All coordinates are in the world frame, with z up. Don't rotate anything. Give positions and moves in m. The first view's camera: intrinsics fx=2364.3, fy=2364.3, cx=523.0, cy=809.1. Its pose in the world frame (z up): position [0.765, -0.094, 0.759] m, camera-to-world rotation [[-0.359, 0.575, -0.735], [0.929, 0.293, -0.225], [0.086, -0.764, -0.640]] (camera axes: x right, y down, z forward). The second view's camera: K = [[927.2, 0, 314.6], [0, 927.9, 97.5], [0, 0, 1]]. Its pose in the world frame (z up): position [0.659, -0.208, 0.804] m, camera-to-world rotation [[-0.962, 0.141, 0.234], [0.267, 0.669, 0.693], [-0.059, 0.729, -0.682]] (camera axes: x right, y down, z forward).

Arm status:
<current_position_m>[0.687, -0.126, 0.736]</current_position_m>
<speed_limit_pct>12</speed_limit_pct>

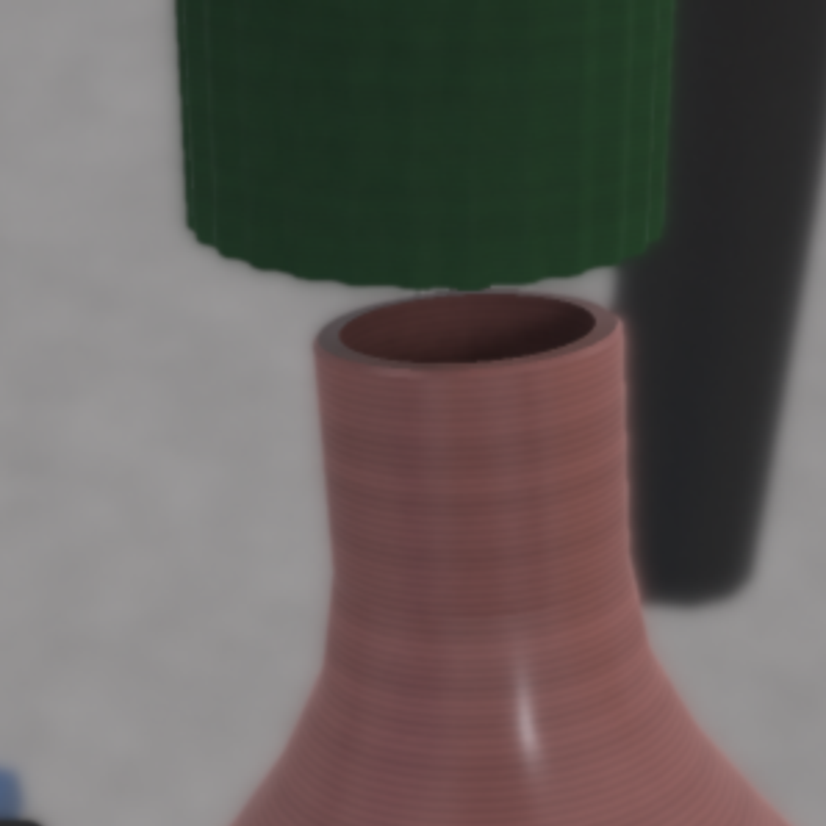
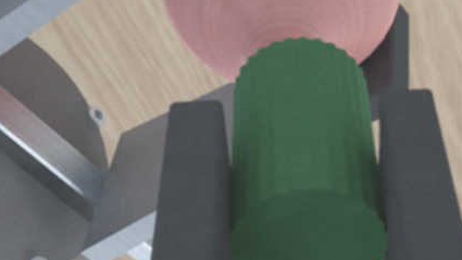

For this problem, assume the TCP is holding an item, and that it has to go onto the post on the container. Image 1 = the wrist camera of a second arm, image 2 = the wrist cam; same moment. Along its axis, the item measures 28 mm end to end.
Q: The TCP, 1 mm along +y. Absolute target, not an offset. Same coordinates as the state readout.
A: [0.687, -0.125, 0.736]
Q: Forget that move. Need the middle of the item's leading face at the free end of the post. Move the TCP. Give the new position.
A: [0.690, -0.123, 0.734]
